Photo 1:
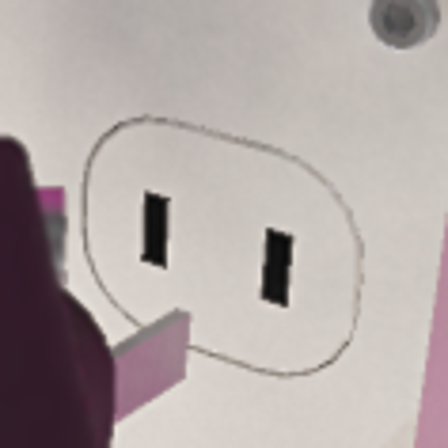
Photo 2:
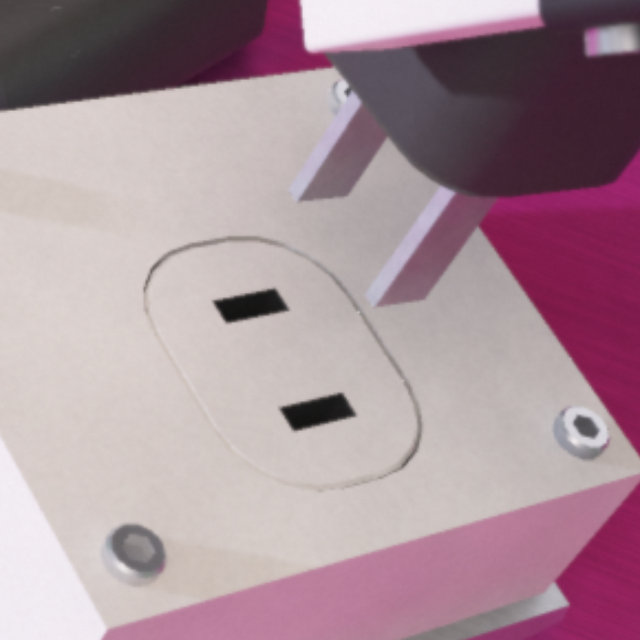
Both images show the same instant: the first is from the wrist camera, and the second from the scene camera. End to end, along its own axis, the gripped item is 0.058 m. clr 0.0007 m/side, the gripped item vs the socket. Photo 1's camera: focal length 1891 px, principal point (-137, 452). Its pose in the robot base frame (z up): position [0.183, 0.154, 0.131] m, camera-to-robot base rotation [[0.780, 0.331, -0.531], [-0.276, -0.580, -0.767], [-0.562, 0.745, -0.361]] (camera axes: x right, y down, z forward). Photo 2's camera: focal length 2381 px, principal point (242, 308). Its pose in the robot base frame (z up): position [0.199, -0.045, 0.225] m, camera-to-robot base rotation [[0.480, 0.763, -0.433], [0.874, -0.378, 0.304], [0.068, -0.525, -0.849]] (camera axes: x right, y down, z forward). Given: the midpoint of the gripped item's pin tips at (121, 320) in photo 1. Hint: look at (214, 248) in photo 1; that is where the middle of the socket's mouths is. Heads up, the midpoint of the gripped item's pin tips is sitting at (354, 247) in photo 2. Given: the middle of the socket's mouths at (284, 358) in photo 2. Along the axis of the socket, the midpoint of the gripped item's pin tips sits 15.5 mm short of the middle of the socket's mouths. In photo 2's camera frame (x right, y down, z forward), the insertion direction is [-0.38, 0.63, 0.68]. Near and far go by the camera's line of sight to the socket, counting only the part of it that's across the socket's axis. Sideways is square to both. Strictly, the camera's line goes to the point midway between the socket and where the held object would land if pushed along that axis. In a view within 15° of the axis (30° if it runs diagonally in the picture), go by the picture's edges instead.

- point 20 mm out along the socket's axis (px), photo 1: (95, 346)
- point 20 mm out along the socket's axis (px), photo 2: (374, 216)
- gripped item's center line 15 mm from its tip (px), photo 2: (437, 125)
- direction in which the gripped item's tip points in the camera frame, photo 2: [-0.44, 0.67, 0.60]
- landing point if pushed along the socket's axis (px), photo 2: (284, 355)
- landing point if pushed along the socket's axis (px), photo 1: (212, 245)

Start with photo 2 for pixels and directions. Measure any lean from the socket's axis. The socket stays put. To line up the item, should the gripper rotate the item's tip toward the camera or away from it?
Rotate the tip 6° away from the camera.

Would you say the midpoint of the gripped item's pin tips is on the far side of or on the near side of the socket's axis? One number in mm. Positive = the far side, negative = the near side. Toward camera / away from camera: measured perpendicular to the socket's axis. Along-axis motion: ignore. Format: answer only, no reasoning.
0.3

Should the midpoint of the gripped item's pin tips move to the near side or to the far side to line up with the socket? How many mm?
0.3 mm to the near side
